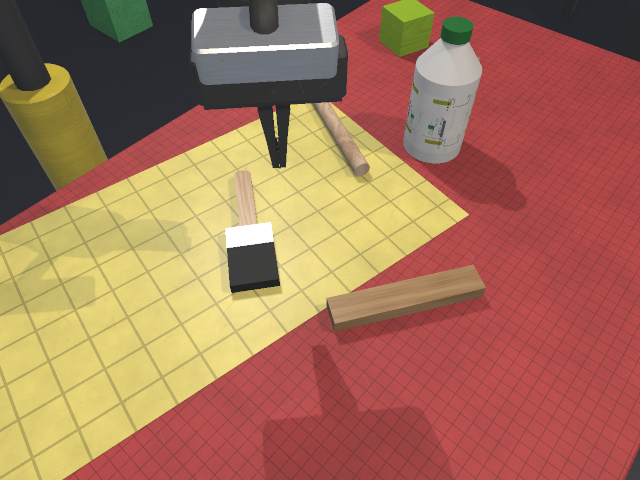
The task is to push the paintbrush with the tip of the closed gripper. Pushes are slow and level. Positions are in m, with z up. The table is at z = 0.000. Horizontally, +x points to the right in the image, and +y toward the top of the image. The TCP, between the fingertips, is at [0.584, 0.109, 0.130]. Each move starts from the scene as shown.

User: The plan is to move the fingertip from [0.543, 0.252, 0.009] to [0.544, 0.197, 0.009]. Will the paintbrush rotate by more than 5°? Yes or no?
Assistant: No

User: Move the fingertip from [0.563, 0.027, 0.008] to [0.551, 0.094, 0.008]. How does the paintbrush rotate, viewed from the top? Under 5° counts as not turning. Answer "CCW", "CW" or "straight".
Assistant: straight

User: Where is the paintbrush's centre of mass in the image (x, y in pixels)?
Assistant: [249, 234]

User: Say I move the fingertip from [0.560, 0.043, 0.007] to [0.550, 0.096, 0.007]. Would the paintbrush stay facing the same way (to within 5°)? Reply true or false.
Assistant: true

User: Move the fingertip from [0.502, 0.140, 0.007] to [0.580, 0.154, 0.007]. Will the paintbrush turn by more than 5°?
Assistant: Yes

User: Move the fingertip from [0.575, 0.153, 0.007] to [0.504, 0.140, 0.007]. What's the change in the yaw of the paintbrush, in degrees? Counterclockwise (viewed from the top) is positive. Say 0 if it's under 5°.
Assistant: 46
